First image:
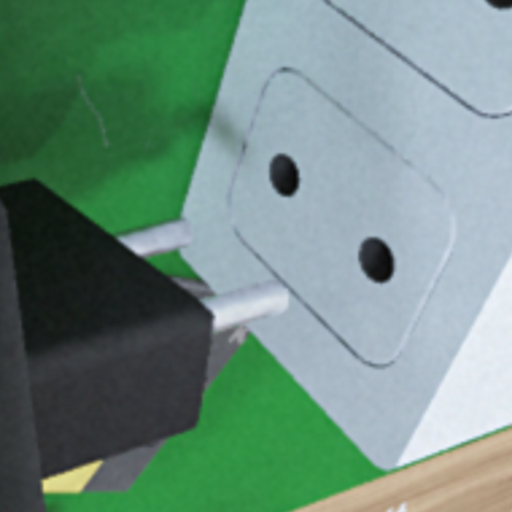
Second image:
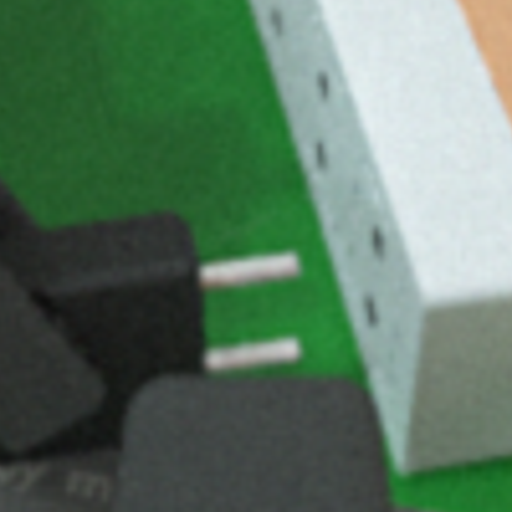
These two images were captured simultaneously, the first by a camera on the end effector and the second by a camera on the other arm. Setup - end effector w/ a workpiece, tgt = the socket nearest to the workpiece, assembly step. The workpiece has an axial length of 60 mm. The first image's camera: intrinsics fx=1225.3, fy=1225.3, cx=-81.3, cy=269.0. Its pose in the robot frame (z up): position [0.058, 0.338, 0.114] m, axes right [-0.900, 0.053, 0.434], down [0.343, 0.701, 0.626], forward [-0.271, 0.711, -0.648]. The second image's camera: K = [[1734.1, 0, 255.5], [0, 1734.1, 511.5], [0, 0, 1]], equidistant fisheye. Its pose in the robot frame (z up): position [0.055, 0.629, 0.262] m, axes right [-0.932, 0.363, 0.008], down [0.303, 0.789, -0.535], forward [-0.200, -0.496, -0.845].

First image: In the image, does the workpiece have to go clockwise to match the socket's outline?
Yes.

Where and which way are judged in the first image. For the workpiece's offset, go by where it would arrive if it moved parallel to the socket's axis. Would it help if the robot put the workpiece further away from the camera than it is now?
No

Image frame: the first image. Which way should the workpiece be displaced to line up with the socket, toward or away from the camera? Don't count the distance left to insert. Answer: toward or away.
toward
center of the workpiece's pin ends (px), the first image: (230, 261)
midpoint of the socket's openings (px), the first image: (328, 216)
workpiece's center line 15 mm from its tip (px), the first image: (136, 287)
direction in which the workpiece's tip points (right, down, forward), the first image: [0.89, -0.22, 0.40]
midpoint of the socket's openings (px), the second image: (374, 277)
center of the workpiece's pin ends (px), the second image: (297, 308)
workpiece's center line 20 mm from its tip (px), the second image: (184, 325)
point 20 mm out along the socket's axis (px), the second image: (263, 294)
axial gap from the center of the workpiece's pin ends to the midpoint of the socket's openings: 14.9 mm
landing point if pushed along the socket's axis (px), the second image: (379, 296)
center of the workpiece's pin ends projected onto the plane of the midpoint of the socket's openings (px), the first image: (317, 237)
